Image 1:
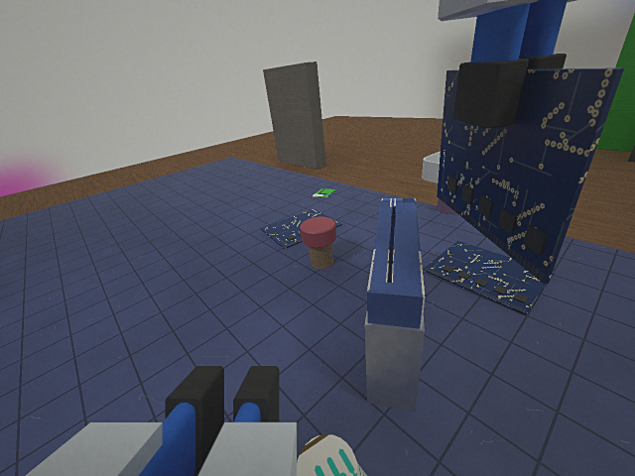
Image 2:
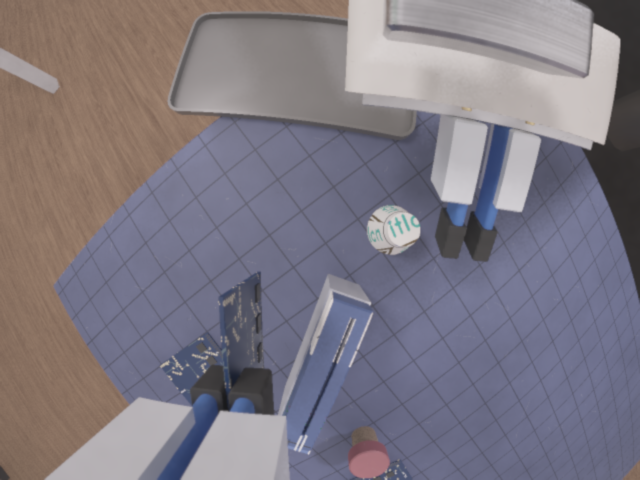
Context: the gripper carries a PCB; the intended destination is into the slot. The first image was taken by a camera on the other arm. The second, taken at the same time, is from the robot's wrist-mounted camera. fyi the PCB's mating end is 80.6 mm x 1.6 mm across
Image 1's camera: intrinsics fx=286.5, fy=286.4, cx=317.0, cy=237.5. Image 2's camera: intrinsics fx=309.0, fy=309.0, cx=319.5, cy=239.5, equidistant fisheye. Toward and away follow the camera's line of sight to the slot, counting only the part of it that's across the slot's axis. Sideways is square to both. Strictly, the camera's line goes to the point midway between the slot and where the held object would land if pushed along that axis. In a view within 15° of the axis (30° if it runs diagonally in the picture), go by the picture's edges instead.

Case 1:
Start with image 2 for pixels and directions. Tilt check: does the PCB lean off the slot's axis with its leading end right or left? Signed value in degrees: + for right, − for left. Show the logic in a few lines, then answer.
Leading end at x=261, y=350
20 mm back along its center line: x=255, y=366
If it were straight, that would be at x=253, y=366
The difference has a component of 1.5 px right
At about 2.25 px/mm, that's 1.5 / 2.25 = 0.7 mm
Its back end leans asin(0.7 / 20) = 2° that way, so its leading end points left
Final answer: -2

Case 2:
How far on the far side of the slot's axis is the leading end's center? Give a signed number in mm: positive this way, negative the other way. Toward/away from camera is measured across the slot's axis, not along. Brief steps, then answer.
Image 2: leading end at x=261, y=350, slot at x=326, y=383
Image 1: leading end at x=478, y=229, slot at x=392, y=236
Let g be the gap along the axis, d the offset away from image 2's camera, and s the offset to the right in image 2
s ≈ -36.5 mm
In image 2 it looks -16.5 mm out along the axis: 0.47 g + 0.86 d + 0.19 s = -16.5
In image 1 it looks 4.2 mm out along the axis: 0.87 g + 0.49 d - 0.07 s = 4.2
Solving: g = 11.8 mm, d = -17.6 mm
Final answer: -17.6

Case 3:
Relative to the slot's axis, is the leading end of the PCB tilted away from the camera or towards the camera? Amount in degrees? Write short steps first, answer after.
Leading end at x=261, y=350
20 mm back along its center line: x=255, y=366
If it were straight, that would be at x=253, y=366
The difference has a component of 0.9 px towards the camera
At about 1.96 px/mm, that's 0.9 / 1.96 = 0.5 mm
Its back end leans asin(0.5 / 20) = 1° that way, so its leading end points away from the camera
Final answer: 1 deg away

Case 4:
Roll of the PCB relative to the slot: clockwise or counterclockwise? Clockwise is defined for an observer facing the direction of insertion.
counterclockwise
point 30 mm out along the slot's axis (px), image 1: x=393, y=184
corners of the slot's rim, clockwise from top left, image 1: x=392, y=207, x=395, y=207, x=391, y=280, x=387, y=279
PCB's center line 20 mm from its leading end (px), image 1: x=484, y=189
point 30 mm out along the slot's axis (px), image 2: x=326, y=412
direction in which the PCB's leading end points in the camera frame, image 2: [-0.03, -0.01, 1.00]
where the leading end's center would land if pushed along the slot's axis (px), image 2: x=266, y=342
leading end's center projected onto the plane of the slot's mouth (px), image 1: x=473, y=250
